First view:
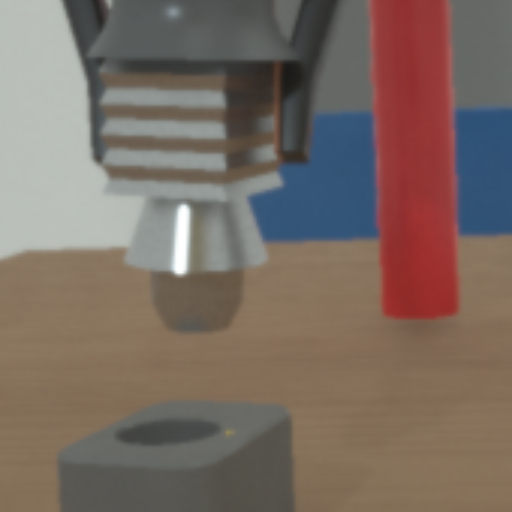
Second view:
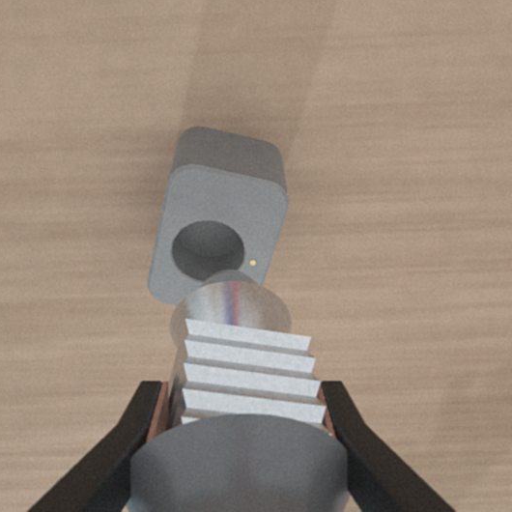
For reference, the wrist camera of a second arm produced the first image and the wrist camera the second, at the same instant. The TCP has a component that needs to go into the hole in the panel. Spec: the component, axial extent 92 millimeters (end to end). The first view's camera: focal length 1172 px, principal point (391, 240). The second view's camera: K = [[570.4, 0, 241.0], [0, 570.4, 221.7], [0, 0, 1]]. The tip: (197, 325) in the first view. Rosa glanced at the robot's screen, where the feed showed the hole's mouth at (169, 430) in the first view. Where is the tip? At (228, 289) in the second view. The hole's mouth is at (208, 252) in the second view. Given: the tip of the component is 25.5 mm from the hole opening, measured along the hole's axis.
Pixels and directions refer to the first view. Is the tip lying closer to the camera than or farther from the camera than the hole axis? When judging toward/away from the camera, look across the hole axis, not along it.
Farther

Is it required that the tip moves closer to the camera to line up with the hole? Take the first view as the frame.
Yes

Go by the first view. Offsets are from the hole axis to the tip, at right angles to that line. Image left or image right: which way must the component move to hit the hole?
Image left

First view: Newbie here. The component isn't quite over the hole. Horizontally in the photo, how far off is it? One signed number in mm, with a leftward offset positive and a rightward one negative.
-8.3 mm

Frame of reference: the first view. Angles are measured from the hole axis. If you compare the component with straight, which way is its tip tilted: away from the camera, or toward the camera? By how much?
Away from the camera, 4 degrees

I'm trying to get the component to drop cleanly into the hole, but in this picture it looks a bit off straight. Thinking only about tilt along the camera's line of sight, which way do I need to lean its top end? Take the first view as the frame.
Away from the camera
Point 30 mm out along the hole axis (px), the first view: (162, 310)
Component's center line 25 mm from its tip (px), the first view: (196, 225)
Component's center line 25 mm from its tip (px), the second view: (232, 349)
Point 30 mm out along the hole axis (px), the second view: (203, 306)
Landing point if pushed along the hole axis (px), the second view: (230, 245)
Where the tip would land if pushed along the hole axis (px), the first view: (202, 426)

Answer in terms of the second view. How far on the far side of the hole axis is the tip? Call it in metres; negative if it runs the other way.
-0.0037

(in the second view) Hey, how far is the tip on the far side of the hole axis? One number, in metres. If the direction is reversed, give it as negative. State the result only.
-0.0037

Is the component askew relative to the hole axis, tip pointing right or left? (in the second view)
Left

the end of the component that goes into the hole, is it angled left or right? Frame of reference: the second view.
left
